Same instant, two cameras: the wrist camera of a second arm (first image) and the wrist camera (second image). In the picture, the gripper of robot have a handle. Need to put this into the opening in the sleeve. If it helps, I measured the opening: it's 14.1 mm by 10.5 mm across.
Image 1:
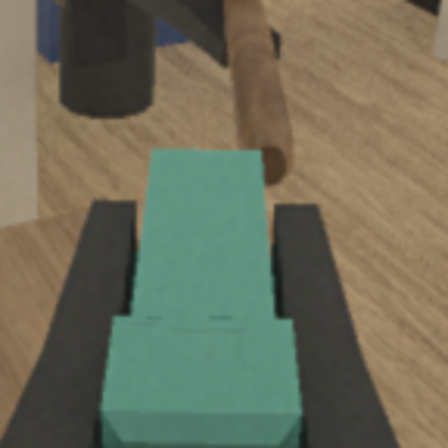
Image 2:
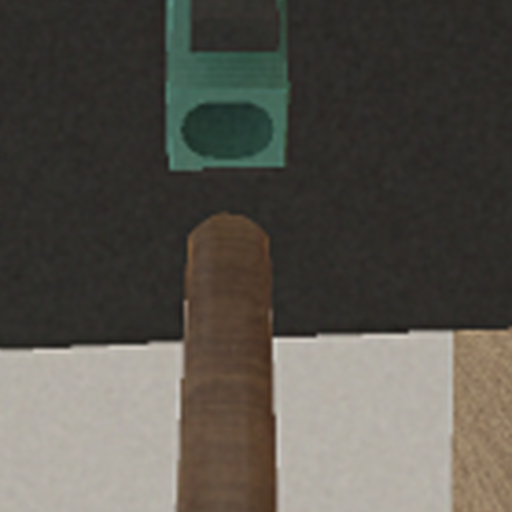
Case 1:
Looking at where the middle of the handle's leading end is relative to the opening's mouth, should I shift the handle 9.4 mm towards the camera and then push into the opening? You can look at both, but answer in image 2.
No. Twist the handle 3.0 deg counterclockwise, as seen from its tail end. Then make that move, and push it straight in.
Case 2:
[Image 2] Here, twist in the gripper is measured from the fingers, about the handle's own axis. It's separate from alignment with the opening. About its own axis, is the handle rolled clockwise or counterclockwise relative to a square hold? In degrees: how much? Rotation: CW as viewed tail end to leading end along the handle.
2.5 deg clockwise
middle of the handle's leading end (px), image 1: (269, 166)
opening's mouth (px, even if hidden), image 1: (205, 206)
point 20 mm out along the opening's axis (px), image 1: (206, 138)
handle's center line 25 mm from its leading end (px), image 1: (257, 93)
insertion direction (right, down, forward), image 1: [0.00, 0.42, -0.91]
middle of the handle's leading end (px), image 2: (228, 227)
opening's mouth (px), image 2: (227, 130)
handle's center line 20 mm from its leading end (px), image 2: (228, 318)
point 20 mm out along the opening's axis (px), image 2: (228, 212)
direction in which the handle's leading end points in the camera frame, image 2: [-0.01, -0.72, 0.70]
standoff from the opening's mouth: 11.8 mm
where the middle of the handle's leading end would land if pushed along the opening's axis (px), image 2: (228, 180)
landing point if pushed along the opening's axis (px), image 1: (273, 208)
